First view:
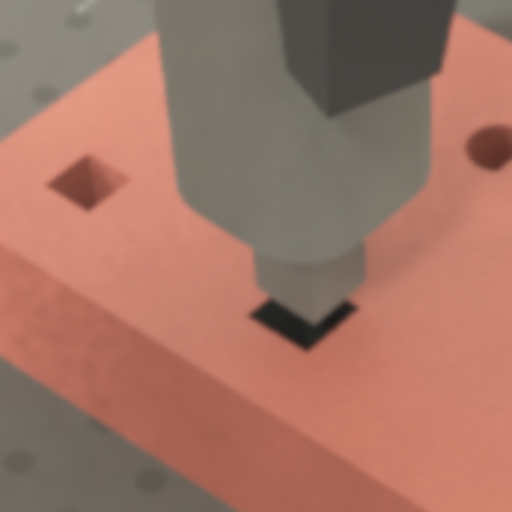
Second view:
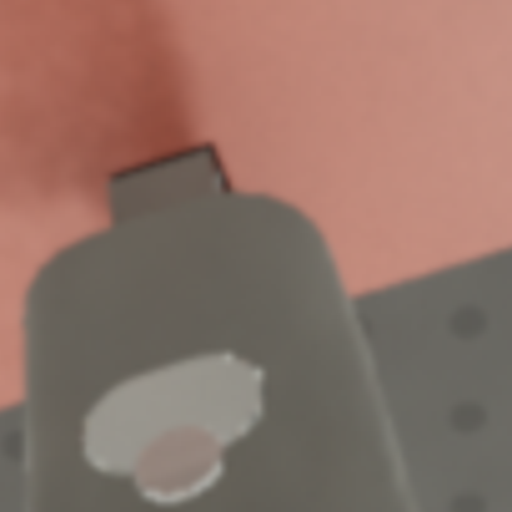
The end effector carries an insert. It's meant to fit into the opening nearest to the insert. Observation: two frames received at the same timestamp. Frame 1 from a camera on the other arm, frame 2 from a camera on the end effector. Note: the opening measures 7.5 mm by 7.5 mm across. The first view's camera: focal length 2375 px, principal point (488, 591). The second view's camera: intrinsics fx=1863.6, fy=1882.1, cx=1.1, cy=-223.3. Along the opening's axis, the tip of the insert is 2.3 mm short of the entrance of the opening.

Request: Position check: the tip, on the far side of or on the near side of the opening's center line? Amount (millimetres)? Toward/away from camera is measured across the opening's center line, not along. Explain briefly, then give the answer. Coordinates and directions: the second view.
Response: The second view: tip at (174, 207), opening at (179, 203)
The first view: tip at (311, 286), opening at (303, 312)
Let g be the gap along the axis, d the offset away from the second view's camera, and s the offset to the right in the second view
s ≈ -0.3 mm
In the second view it looks 0.2 mm out along the axis: 0.55 g + 0.83 d = 0.2
In the first view it looks 2.3 mm out along the axis: 0.7 g - 0.38 d - 0.6 s = 2.3
Solving: g = 2.3 mm, d = -1.3 mm
So: Near side, 1.3 mm
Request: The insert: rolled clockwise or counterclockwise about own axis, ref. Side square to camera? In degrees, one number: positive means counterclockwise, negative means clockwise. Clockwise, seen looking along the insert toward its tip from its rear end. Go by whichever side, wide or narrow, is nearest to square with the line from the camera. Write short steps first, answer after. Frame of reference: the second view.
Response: Across its tip, its midline runs from (123, 223) to (225, 190)
Square to the camera, that would run from (121, 215) to (228, 198)
So it's rolled about 11° counterclockwise
So: 11
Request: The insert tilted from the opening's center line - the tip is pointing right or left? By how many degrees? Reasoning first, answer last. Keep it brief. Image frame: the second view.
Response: Tip at (174, 207)
20 mm back along its center line: (209, 412)
If it were straight, that would be at (201, 409)
The difference has a component of 8.4 px right
At about 17.79 px/mm, that's 8.4 / 17.79 = 0.5 mm
Its rear end leans asin(0.5 / 20) = 1° that way, so its tip points left
So: Left, 1°
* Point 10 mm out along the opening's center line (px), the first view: (297, 232)
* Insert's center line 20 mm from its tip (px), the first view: (300, 122)
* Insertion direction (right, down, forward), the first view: [-0.01, 0.61, 0.79]
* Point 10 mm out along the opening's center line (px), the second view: (191, 293)
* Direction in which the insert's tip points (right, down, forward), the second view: [-0.01, -0.36, 0.93]
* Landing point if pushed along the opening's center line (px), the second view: (172, 187)
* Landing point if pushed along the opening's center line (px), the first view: (312, 303)
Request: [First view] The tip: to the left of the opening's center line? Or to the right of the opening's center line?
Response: Right
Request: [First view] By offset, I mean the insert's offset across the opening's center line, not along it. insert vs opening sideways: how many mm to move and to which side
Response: 0.9 mm, left
